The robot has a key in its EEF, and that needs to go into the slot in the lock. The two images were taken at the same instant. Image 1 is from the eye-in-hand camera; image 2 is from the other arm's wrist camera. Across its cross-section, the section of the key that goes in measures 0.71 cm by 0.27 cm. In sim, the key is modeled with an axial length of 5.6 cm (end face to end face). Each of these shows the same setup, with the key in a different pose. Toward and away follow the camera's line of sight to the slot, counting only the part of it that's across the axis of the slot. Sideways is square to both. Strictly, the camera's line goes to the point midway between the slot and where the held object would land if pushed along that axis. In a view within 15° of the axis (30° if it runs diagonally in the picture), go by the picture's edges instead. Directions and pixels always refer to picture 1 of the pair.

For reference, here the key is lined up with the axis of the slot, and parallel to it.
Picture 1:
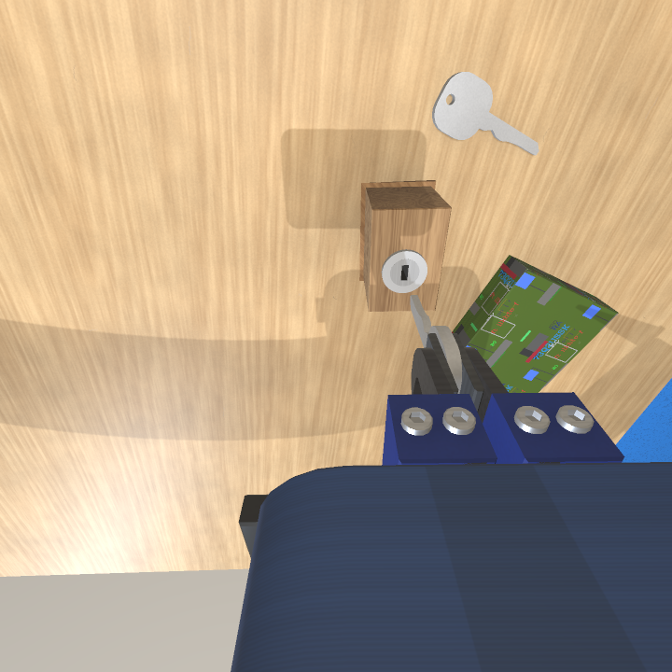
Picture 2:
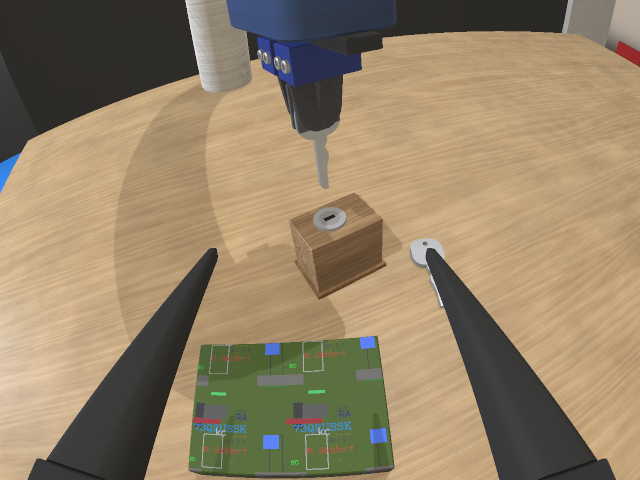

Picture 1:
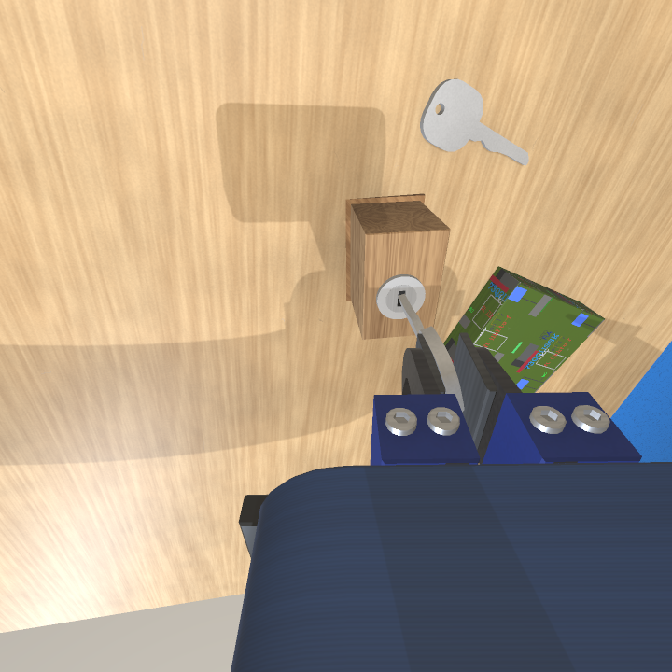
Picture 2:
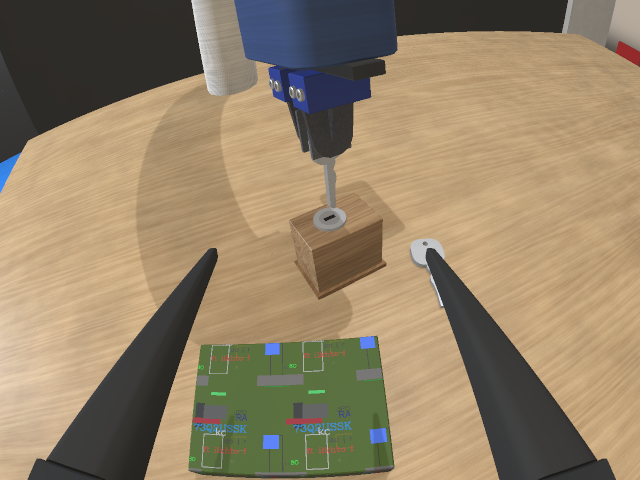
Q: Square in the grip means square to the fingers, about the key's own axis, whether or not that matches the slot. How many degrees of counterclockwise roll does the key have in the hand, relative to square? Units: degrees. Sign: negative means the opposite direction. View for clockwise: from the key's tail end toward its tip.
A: 18.1

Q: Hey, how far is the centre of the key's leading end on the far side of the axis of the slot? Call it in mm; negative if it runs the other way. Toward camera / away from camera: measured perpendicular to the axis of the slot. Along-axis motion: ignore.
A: -4

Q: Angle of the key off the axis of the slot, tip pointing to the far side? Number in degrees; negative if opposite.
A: 0.9
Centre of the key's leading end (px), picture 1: [401, 296]
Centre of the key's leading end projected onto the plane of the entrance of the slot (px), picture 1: [398, 290]

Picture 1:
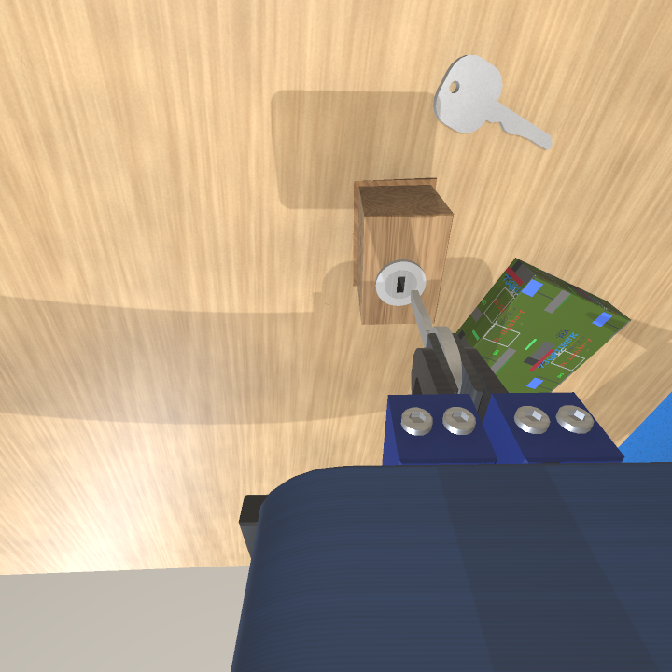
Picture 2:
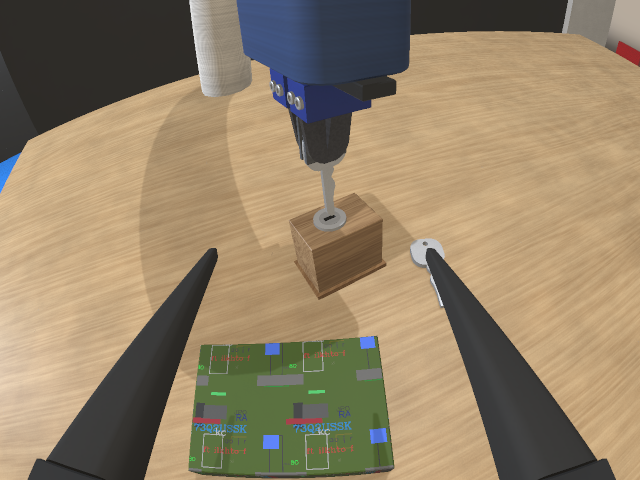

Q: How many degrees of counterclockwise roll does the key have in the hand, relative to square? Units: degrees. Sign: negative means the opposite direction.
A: 0.0

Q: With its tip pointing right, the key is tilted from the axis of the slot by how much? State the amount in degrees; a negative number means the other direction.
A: 0.0

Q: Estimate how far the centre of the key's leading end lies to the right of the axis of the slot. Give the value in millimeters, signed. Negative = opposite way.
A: 4

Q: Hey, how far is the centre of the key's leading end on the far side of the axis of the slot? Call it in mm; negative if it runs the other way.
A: 2

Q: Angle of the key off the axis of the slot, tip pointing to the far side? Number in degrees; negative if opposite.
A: 0.0
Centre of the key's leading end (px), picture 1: [414, 292]
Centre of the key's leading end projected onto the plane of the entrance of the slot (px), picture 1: [411, 285]

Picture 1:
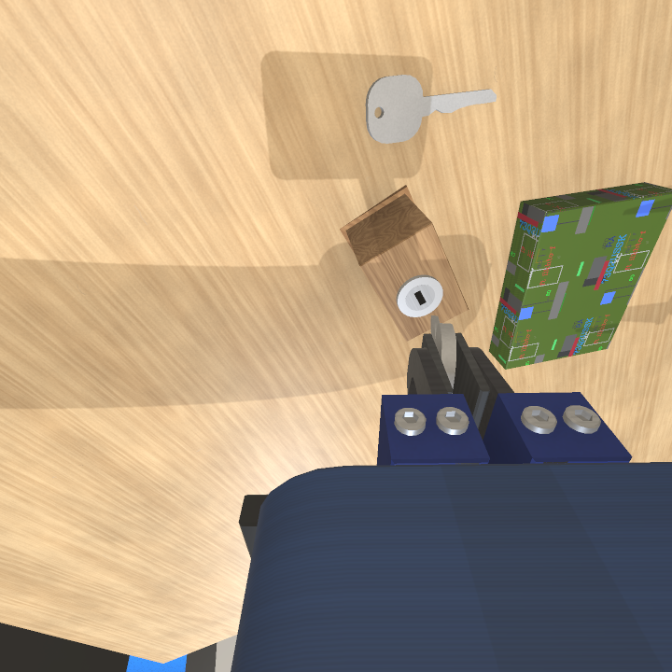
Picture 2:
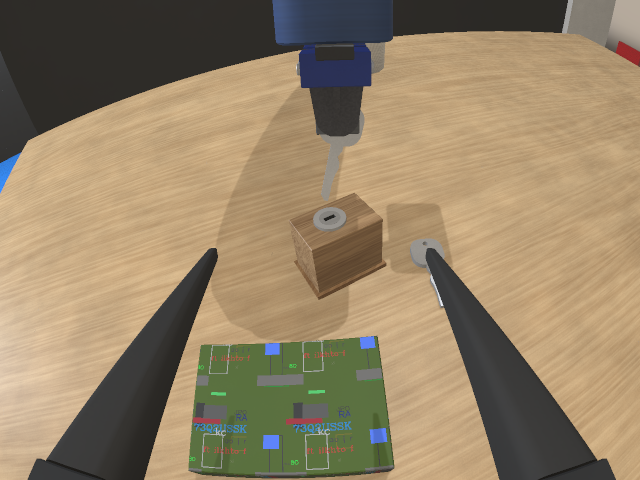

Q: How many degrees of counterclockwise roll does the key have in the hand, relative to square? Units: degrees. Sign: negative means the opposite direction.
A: -0.7

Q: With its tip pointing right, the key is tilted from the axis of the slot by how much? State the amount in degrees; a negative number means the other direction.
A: 6.5

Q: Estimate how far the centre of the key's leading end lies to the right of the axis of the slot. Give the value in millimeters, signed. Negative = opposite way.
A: 1

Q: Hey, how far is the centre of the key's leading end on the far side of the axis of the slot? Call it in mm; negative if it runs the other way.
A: 1

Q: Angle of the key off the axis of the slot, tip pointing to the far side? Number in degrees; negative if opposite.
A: 23.1
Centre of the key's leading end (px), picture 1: [434, 318]
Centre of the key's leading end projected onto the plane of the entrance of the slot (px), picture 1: [422, 299]

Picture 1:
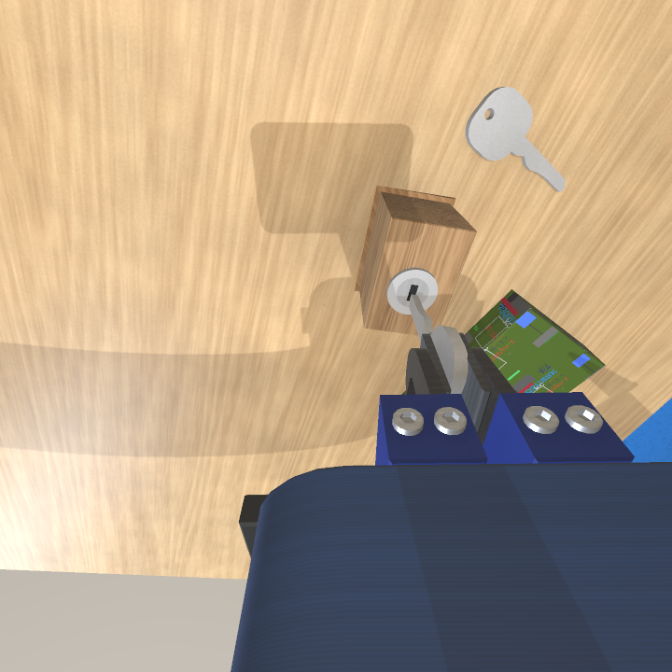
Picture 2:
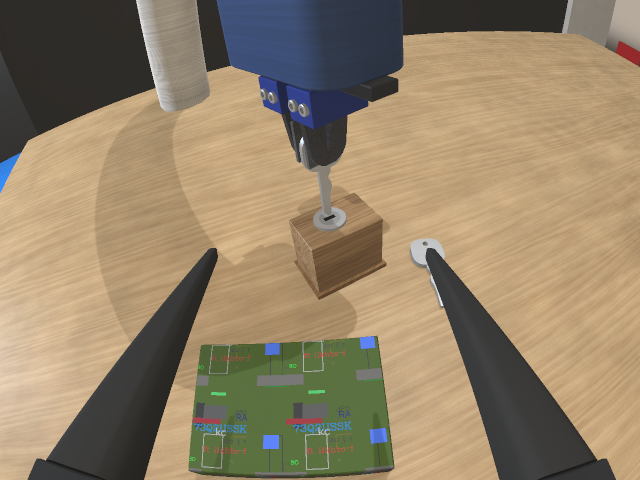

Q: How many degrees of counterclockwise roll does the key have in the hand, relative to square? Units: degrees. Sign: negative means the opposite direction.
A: -10.4

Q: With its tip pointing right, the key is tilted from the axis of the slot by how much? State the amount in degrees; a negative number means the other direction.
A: 0.0

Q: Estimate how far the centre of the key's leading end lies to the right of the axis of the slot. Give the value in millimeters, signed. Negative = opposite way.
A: 0

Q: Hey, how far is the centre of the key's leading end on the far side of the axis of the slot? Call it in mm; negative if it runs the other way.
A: 0

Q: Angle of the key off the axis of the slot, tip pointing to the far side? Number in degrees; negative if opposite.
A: 0.0
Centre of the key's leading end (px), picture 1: [413, 297]
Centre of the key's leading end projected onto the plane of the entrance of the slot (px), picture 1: [412, 293]

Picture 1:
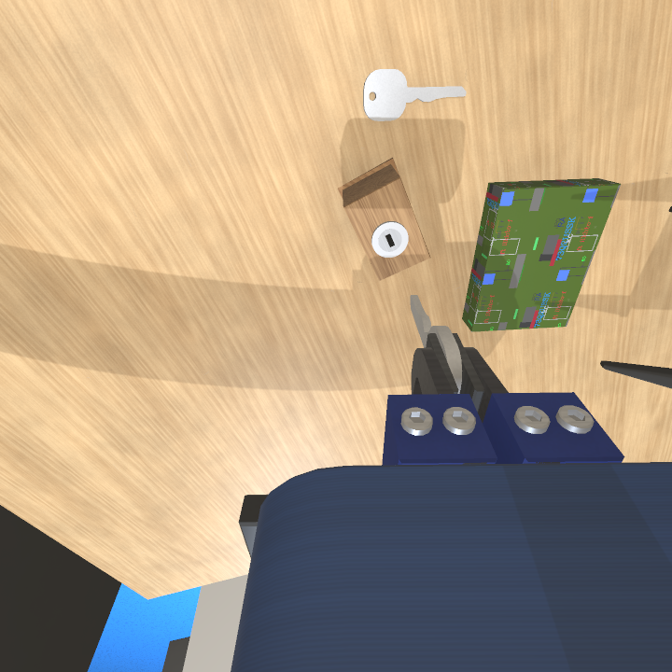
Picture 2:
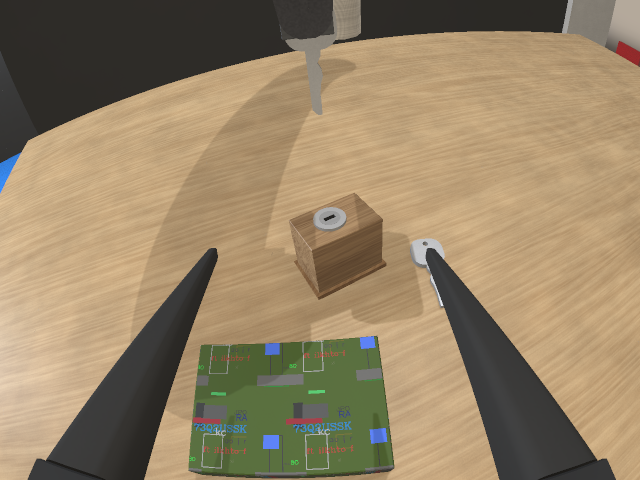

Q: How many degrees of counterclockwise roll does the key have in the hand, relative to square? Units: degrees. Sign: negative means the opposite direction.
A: 0.0

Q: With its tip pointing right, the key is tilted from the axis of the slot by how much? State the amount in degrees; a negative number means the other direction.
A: 0.0

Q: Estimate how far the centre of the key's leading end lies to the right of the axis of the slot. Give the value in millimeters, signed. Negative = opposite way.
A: 1

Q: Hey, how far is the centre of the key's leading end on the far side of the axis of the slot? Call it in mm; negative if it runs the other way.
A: -1

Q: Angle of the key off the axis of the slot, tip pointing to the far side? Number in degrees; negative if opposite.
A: 0.0
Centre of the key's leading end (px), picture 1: [413, 297]
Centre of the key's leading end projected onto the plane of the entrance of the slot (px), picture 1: [391, 237]
